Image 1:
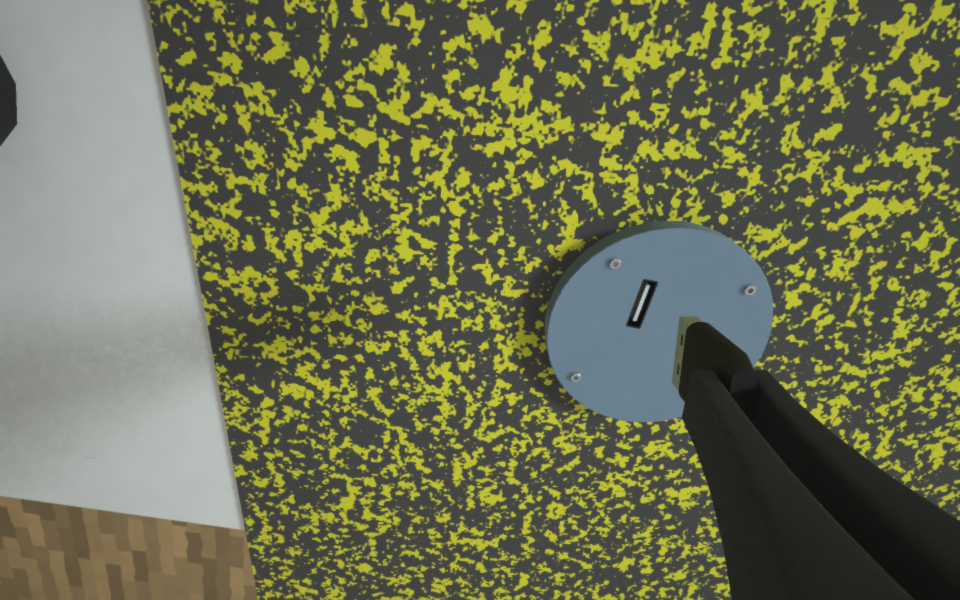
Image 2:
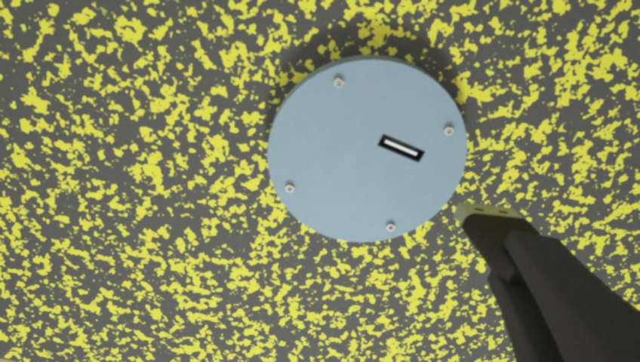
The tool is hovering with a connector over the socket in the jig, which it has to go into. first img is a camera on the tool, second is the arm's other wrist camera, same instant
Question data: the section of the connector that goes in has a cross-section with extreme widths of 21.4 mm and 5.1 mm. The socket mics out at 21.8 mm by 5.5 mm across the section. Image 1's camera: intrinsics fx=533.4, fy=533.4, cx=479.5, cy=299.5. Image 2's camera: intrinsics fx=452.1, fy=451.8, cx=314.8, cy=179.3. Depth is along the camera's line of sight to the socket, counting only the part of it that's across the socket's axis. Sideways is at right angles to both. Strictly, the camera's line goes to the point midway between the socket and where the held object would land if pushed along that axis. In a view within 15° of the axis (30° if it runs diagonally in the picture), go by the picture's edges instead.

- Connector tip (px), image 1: [683, 349]
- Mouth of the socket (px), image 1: [641, 304]
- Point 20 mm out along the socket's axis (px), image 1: [655, 327]
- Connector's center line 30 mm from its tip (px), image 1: [729, 397]
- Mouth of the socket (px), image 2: [401, 148]
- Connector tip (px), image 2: [483, 210]
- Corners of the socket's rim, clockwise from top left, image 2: [383, 134], [424, 152], [418, 161], [378, 144]
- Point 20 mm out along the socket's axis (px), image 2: [408, 166]
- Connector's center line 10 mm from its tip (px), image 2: [497, 227]
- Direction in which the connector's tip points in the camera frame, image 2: [-0.14, -0.49, 0.86]
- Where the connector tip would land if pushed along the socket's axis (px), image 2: [439, 142]
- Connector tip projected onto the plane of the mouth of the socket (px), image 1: [631, 267]
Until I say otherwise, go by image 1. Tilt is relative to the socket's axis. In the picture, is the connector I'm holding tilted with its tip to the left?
Yes
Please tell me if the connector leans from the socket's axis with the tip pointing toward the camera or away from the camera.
Away
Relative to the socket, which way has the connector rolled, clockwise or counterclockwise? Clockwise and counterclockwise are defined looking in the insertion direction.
Counterclockwise
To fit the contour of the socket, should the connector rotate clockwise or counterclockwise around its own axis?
Clockwise
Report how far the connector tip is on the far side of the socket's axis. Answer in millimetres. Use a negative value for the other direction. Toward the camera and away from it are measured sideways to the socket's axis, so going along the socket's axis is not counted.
-18
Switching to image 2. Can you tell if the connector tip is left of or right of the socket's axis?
Right
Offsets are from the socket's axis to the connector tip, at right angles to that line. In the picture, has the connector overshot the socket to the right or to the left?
It has overshot to the right.
